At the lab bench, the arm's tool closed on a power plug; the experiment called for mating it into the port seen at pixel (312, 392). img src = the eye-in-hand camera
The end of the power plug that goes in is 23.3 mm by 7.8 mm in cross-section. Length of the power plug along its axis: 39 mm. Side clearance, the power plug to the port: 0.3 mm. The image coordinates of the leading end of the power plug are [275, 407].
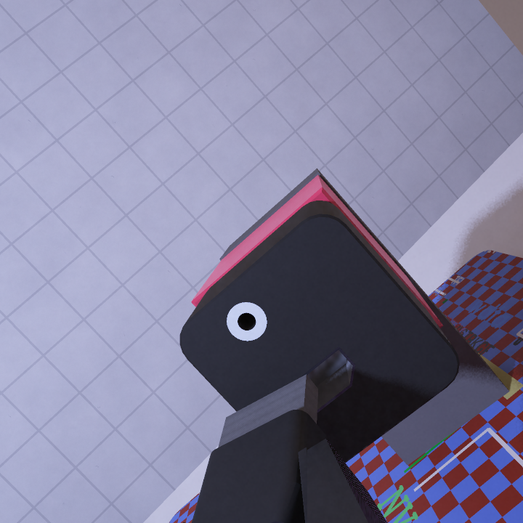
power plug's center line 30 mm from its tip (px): [259, 511]
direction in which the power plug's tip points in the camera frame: [0.12, -0.41, 0.90]
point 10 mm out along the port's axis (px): [312, 411]
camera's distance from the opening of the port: 14.2 cm
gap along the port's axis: 6.4 mm
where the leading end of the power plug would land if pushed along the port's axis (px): [276, 395]
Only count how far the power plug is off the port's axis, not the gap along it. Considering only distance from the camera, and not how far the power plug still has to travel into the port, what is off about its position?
It is too far from the camera
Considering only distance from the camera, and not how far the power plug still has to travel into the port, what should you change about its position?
Move it closer to the camera
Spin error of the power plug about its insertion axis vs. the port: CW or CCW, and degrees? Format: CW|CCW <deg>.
CW 6
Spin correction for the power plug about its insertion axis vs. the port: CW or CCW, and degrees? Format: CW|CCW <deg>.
CCW 6
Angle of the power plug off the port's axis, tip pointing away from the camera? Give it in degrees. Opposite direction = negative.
-13
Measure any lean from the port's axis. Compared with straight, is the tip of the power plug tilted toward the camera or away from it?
The tip is tilted 13° toward the camera.
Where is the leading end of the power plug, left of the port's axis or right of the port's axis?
left
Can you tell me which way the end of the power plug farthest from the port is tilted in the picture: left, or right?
Left
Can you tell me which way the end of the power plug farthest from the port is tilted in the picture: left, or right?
Left
